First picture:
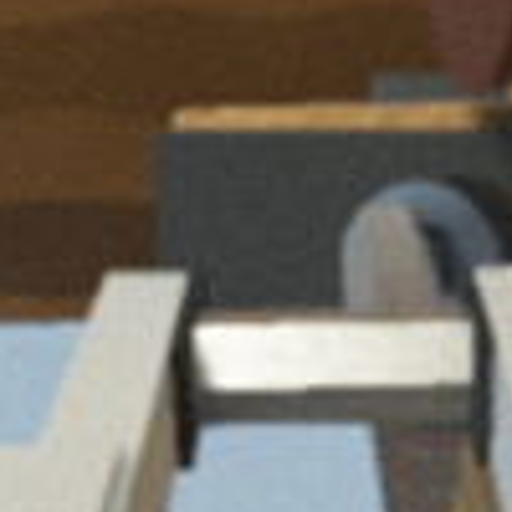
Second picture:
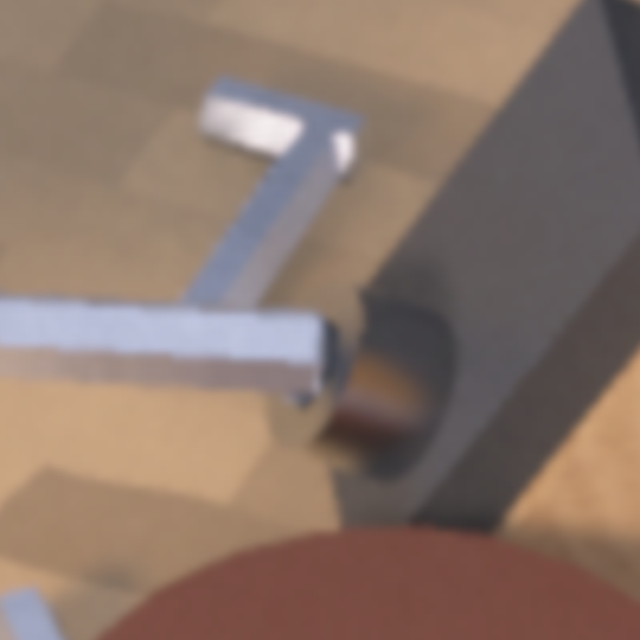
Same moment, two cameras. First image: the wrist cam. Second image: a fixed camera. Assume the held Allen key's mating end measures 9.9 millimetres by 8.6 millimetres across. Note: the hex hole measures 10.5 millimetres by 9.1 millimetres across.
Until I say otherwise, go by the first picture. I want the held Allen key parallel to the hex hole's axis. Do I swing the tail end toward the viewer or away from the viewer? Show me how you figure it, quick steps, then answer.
Tip at [383, 240]
50 mm back along its center line: [407, 364]
If it were straight, that would be at [156, 304]
The difference has a component of 193.2 px toward the viewer
At about 10.21 px/mm, that's 193.2 / 10.21 = 18.9 mm
Its tail end leans asin(18.9 / 50) = 22° that way, so its tip points away from the viewer
Final answer: Away

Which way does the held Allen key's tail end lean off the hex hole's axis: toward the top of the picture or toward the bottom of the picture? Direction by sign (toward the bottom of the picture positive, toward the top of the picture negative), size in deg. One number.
13

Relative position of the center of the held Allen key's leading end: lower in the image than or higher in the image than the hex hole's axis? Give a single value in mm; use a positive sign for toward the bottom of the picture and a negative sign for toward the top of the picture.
-4.3

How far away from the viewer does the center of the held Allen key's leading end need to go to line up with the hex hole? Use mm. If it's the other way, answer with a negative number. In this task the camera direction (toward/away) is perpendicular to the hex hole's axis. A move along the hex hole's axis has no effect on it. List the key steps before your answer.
The first picture: tip at [383, 240], hex hole at [421, 266]
The second picture: tip at [319, 352], hex hole at [312, 363]
Let g be the gap along the axis, d the offset away from the first picture's camera, and s the offset downward in the first picture
s ≈ -4.3 mm
In the first picture it looks 3.2 mm out along the axis: 0.39 g + 0.92 d + 0.03 s = 3.2
In the second picture it looks -0.3 mm out along the axis: 0.9 g - 0.13 d + 0.41 s = -0.3
Solving: g = 2.0 mm, d = 2.8 mm
Final answer: -2.8
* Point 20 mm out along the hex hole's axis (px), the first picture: [350, 290]
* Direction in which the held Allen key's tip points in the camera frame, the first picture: [0.01, -0.22, 0.98]
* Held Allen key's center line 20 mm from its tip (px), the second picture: [139, 342]
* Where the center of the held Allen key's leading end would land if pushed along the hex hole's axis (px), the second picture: [334, 358]
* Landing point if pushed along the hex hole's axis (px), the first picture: [390, 238]
